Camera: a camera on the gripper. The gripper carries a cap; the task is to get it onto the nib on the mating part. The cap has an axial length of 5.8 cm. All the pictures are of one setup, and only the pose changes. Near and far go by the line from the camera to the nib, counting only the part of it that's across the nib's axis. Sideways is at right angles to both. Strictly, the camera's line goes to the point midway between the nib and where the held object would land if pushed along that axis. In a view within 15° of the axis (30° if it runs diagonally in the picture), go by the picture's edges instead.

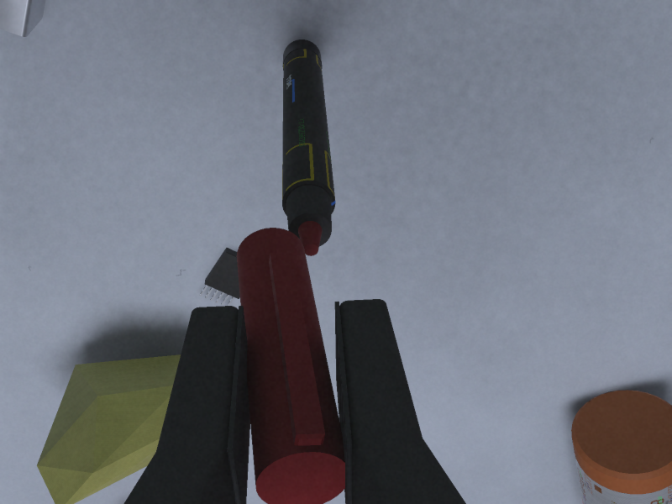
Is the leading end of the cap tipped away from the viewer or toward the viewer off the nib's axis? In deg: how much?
2° toward

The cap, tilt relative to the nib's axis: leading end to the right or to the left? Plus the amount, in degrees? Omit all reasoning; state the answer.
6° left
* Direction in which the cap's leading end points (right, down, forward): [-0.16, -0.61, 0.78]

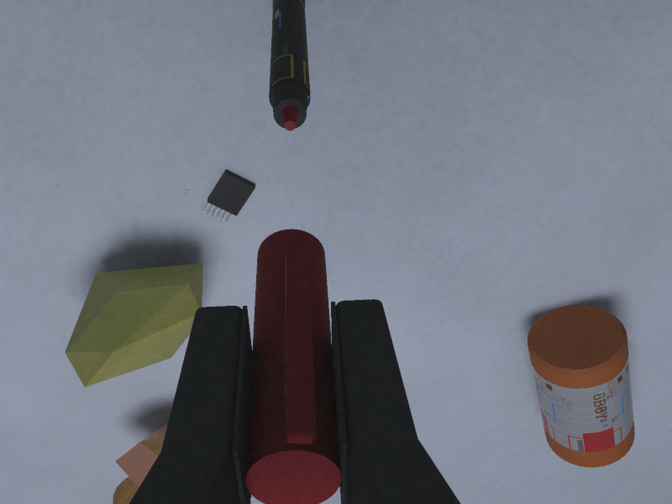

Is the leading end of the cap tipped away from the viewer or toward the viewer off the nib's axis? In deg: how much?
0°

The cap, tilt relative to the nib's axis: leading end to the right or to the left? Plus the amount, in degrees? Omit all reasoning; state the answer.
0°
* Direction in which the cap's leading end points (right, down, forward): [-0.06, -0.60, 0.80]

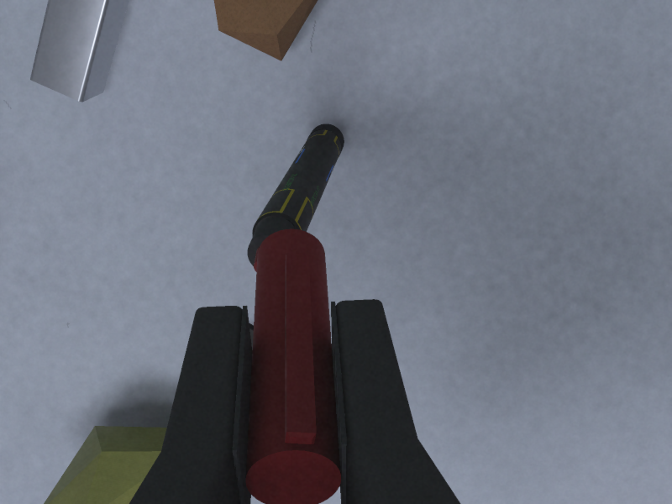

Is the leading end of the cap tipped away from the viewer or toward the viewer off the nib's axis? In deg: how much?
8° toward

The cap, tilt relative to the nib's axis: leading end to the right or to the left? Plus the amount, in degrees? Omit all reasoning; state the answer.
15° left
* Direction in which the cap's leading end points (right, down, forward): [-0.06, -0.60, 0.80]
